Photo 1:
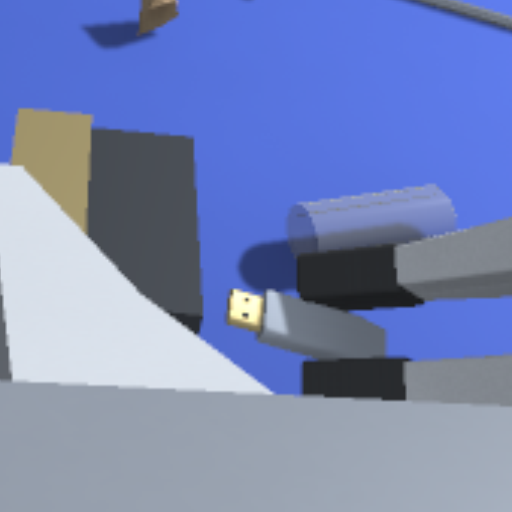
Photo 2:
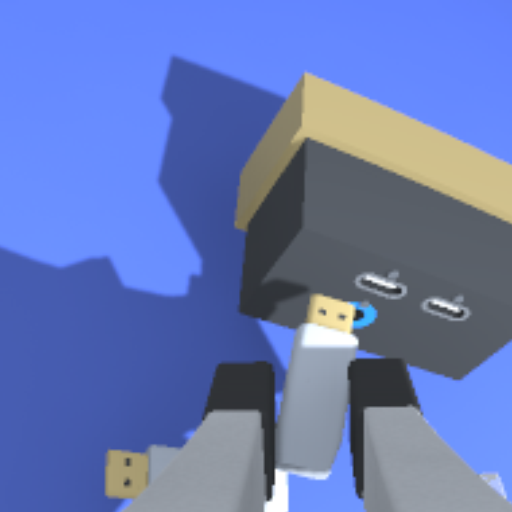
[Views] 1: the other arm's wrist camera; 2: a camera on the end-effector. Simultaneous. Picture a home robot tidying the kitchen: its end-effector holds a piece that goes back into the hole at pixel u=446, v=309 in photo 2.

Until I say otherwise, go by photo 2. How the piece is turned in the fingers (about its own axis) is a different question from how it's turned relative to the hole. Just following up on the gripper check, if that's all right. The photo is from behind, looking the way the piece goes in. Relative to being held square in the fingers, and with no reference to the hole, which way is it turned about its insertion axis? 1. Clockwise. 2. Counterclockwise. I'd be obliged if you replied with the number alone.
1
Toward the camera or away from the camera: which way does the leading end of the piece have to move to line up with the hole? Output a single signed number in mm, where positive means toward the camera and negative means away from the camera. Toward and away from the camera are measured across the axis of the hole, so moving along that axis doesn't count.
-13.3
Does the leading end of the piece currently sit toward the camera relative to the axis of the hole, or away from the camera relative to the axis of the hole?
Toward
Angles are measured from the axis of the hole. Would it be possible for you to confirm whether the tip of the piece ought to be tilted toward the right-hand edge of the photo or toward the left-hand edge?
It ought to be tilted toward the left-hand edge.
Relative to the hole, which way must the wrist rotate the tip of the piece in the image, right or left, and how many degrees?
Left, 9.1 degrees
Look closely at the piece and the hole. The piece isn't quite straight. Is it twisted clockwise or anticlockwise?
anticlockwise
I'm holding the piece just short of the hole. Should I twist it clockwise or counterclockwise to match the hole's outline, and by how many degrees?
Clockwise, 12.2 degrees.
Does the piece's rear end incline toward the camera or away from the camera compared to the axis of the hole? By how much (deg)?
5.7 deg away
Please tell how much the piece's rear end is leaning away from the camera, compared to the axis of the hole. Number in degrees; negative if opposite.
5.7
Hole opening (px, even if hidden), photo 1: (190, 215)
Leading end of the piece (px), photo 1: (228, 305)
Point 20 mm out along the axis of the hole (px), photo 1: (281, 225)
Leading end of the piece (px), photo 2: (333, 301)
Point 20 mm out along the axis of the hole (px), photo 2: (453, 397)
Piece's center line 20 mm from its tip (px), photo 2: (314, 402)
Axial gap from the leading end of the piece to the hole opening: 6.9 mm
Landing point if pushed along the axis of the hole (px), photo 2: (333, 271)
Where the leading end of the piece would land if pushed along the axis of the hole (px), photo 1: (194, 302)
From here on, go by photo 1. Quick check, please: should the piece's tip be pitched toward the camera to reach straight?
No
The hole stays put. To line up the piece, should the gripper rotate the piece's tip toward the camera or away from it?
Rotate the tip 4.0° away from the camera.
